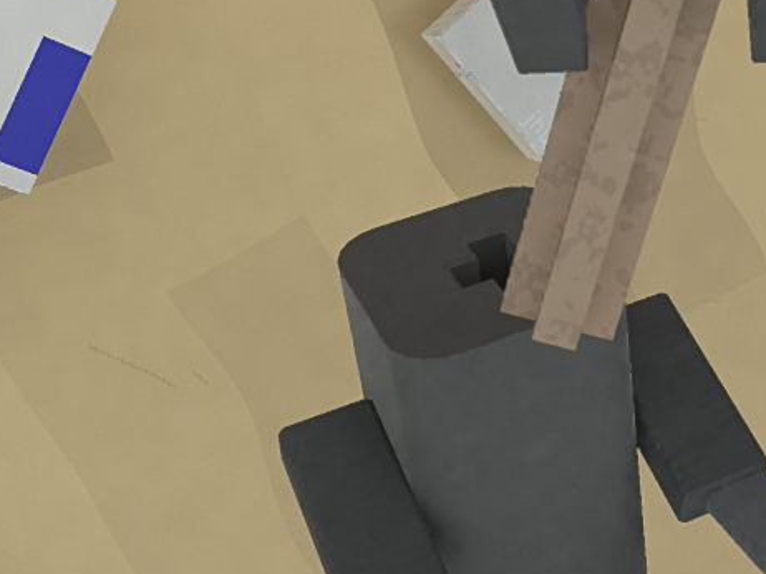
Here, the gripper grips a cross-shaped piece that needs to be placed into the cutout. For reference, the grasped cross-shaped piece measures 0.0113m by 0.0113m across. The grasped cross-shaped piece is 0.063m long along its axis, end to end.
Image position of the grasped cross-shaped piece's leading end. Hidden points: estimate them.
(558, 315)

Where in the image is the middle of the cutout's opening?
(504, 257)

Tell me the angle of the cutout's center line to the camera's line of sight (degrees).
56

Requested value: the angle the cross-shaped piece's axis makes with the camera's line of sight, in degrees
60

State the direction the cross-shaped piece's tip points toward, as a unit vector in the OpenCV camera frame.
[-0.27, 0.89, 0.38]

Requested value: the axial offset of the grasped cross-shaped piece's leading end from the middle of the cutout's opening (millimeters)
5.9

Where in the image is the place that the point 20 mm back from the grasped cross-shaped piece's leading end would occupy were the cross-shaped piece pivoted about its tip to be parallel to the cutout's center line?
(538, 139)

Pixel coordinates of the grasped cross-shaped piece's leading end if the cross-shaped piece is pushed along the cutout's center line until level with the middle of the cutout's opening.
(563, 362)

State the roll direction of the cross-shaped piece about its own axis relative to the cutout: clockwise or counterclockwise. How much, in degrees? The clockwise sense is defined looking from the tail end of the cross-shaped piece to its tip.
30 degrees clockwise

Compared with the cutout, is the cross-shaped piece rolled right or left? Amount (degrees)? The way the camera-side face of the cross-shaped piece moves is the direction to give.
30 degrees left

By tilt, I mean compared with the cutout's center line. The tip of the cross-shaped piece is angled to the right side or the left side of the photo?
It is angled to the left side.

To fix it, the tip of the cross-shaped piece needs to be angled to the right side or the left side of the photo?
It needs to be angled to the right side.

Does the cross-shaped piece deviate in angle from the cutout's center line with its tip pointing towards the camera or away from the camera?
Towards

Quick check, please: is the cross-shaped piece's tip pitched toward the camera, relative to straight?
Yes

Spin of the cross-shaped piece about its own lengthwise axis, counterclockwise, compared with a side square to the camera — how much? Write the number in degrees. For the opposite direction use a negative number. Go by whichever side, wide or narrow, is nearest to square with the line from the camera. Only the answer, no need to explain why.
4

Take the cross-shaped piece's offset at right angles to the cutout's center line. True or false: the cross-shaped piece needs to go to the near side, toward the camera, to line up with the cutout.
False

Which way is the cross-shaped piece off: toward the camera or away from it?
Toward the camera, 19.7 mm.

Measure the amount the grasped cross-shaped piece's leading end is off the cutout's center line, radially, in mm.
20.3
